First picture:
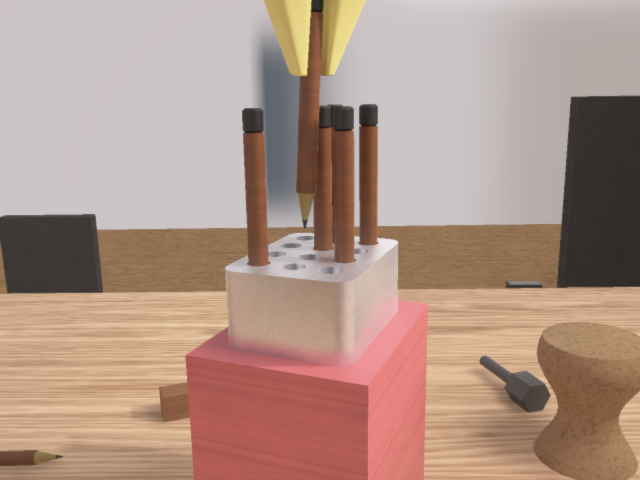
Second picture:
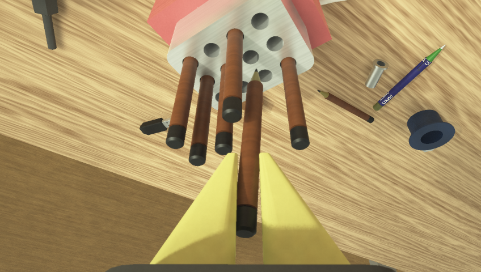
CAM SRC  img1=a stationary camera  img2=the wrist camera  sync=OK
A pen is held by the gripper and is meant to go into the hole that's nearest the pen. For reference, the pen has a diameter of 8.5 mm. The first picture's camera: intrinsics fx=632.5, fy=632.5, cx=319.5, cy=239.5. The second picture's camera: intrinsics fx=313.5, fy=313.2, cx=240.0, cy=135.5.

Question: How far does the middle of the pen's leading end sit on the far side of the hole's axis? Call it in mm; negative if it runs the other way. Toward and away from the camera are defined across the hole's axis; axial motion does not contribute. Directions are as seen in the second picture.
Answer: -1
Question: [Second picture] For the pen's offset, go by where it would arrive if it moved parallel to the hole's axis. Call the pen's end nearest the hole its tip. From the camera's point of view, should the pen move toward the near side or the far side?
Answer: Toward the far side.
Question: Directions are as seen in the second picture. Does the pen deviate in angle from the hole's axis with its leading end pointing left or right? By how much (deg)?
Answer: right, 4 degrees
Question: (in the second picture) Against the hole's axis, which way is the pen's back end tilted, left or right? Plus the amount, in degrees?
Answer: left, 4 degrees
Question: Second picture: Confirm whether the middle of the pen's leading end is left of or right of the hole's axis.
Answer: right
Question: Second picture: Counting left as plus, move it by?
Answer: 3 mm
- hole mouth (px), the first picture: (309, 257)
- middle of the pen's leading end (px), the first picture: (304, 228)
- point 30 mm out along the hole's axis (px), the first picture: (308, 188)
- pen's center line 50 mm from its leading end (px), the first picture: (308, 108)
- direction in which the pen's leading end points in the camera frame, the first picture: [-0.04, 0.98, 0.19]
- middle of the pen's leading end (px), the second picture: (256, 69)
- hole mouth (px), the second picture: (250, 57)
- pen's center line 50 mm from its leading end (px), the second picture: (251, 136)
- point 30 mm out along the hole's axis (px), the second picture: (251, 90)
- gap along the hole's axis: 13 mm
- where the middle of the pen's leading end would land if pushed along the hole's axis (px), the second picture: (255, 55)
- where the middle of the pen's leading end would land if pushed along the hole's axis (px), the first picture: (305, 258)
